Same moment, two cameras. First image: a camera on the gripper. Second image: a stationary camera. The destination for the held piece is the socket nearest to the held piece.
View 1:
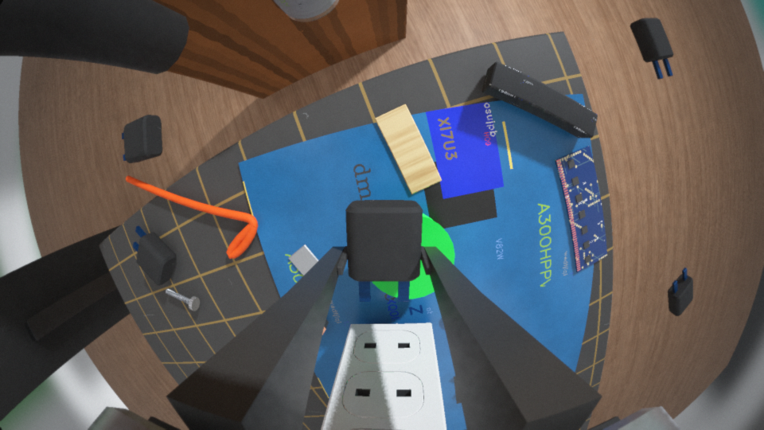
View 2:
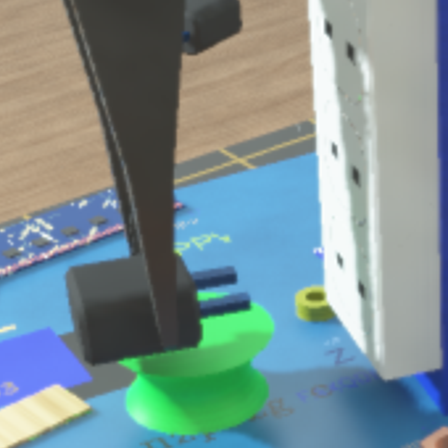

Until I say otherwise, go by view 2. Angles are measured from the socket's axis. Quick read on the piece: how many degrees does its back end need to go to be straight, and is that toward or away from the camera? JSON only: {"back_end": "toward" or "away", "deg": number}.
{"back_end": "toward", "deg": 3}
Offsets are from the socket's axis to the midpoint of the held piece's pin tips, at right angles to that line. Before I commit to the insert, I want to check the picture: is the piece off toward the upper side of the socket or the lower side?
It's off toward the upper side in the picture.
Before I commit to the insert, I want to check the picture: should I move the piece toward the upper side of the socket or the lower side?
Move it toward the lower side in the picture.
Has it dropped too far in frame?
No
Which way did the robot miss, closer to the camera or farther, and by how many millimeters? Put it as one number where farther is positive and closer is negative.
-1.5 mm
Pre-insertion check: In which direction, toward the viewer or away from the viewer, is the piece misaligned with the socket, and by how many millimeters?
Toward the viewer, 1.5 mm
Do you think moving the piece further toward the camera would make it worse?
Yes
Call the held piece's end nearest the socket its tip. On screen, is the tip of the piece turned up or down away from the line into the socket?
down
